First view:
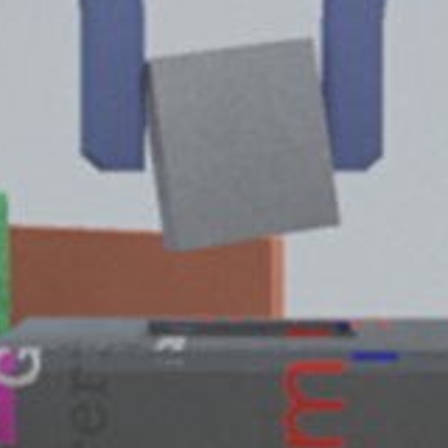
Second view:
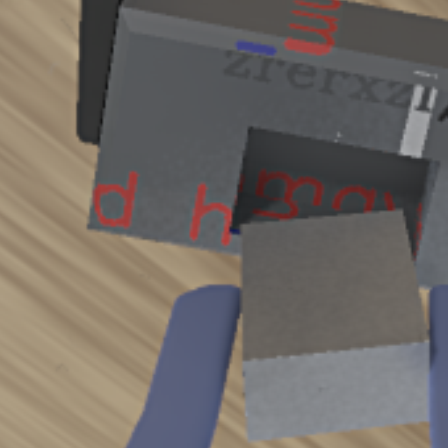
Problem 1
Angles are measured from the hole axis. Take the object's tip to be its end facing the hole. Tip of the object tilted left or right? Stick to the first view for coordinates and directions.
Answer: Right
